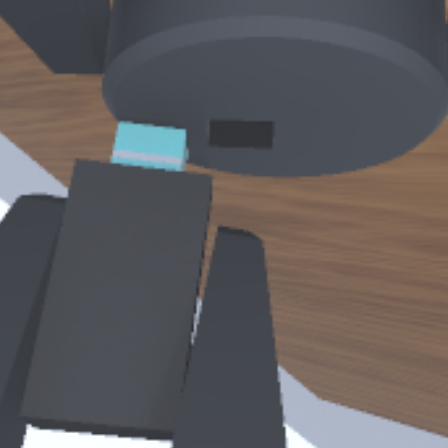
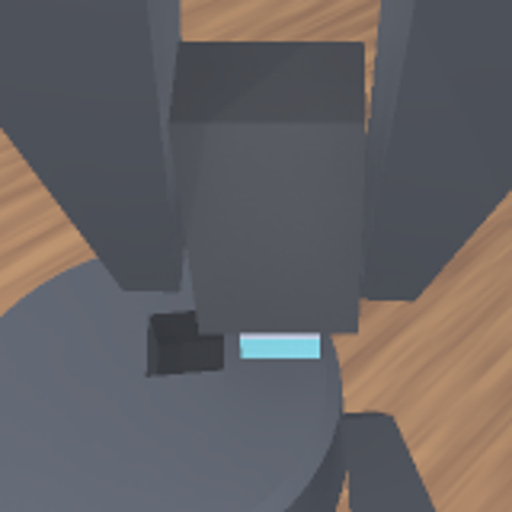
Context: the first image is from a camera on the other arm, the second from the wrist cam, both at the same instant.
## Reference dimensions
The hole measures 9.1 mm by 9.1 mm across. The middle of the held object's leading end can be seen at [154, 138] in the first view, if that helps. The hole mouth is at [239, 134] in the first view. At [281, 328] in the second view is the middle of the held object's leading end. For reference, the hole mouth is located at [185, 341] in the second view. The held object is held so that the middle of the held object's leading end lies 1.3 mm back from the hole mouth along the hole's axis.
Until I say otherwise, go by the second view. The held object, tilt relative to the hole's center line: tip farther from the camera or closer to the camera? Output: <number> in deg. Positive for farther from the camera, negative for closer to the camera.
1
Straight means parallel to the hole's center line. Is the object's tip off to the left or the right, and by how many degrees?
The left, 4°
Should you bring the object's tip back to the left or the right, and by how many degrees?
The right, 4°
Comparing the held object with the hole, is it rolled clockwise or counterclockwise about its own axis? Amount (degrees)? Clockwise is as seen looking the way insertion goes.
clockwise, 4 degrees
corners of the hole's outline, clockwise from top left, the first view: [204, 119], [273, 121], [272, 148], [208, 146]
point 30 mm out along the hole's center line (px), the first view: [226, 359]
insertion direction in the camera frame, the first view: [0.01, -0.89, 0.45]
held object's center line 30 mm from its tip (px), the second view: [271, 140]
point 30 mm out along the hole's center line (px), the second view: [134, 158]
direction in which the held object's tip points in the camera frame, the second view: [0.00, 0.60, 0.80]
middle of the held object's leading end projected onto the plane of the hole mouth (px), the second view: [282, 334]
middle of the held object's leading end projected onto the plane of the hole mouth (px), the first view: [155, 130]
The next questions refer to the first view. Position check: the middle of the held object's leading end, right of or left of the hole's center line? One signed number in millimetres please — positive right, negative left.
-11.5
